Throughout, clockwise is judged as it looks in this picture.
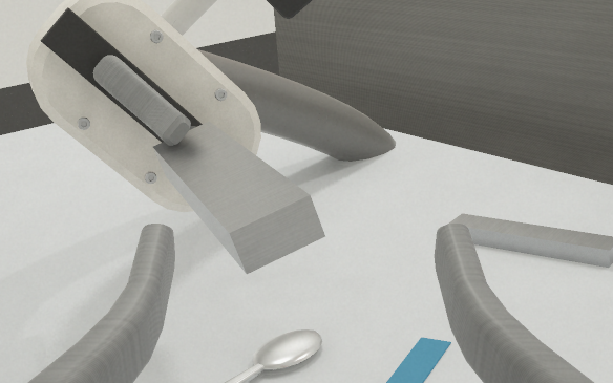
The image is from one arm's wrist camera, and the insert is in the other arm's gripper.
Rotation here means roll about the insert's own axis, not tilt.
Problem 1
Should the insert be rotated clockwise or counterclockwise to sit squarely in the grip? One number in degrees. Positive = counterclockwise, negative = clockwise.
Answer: 26.1
